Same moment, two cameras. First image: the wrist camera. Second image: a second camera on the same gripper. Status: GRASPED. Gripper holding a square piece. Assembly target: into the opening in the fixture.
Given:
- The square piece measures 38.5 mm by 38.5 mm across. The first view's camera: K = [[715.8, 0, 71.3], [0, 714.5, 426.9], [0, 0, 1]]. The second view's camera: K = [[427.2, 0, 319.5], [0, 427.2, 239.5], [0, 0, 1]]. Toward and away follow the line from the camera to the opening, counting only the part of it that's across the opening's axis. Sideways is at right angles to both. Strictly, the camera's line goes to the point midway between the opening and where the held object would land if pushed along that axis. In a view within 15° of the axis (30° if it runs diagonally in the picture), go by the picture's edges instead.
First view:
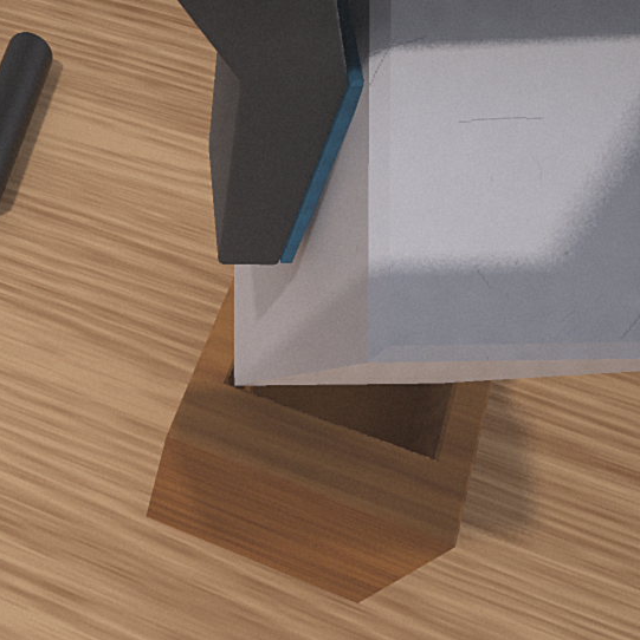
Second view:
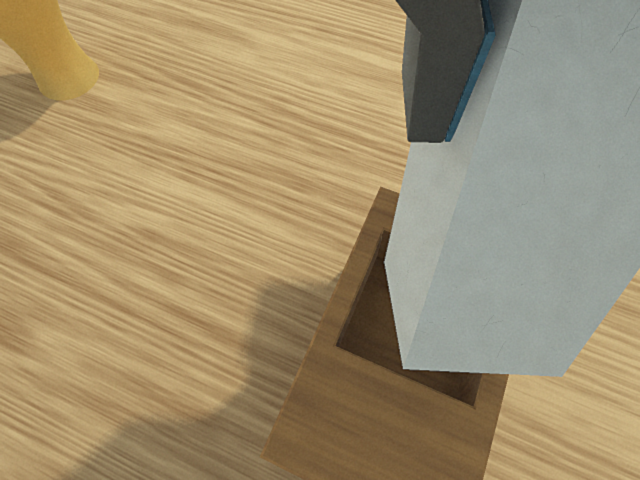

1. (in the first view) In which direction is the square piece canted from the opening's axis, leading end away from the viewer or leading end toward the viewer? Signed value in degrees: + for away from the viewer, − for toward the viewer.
+26
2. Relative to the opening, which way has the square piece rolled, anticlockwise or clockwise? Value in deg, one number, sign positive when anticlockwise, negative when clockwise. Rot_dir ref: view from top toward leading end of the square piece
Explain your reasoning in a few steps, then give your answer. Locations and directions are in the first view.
Across its leading end, its midline runs from [333, 378] to [334, 192]
Matched to the opening, that would run from [297, 371] to [371, 198]
So it's rolled about 23° anticlockwise
=> +23
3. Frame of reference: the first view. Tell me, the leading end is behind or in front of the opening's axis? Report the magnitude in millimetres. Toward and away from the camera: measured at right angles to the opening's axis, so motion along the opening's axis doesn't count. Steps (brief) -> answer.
The first view: leading end at [333, 286], opening at [355, 336]
The second view: leading end at [461, 315], opening at [425, 309]
Let g be the gap along the axis, d the offset away from the first view's camera, and s the offset to the right in the first view
s ≈ -8.5 mm
In the first view it looks 6.4 mm out along the axis: 0.61 g + 0.79 d + 0.03 s = 6.4
In the second view it looks 4.7 mm out along the axis: 0.34 g - 0.93 d - 0.12 s = 4.7
Solving: g = 10.9 mm, d = 0.0 mm
=> 0.0 mm
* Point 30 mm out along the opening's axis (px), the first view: [416, 240]
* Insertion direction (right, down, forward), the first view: [0.02, 0.42, 0.91]
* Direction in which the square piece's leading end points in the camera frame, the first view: [0.10, -0.04, 0.99]
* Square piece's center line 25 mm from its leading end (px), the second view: [490, 244]
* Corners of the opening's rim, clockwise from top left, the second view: [384, 229], [509, 276], [474, 406], [335, 345]
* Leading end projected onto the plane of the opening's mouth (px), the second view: [450, 325]
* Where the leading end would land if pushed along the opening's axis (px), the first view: [317, 317]
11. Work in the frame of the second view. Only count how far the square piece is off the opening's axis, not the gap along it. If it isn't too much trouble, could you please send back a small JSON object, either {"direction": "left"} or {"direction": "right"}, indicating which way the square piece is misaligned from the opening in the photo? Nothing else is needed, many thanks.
{"direction": "right"}
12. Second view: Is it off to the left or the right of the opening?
right
